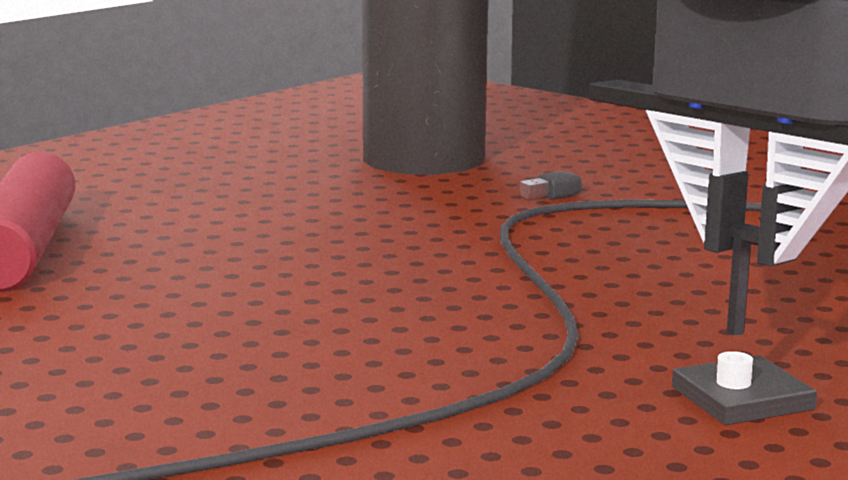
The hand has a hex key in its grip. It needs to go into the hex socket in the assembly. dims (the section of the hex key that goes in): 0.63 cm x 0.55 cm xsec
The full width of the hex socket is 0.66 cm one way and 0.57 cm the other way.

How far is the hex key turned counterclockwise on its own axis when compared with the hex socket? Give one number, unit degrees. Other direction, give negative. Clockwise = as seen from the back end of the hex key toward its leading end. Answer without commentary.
20

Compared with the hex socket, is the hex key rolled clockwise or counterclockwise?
counterclockwise
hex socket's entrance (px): (735, 358)
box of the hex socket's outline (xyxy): [725, 354, 744, 361]
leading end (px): (735, 333)

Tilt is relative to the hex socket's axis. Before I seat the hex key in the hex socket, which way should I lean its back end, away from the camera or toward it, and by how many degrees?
Toward the camera, by 4 degrees.
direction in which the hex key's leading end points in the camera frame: [-0.02, 0.97, 0.24]
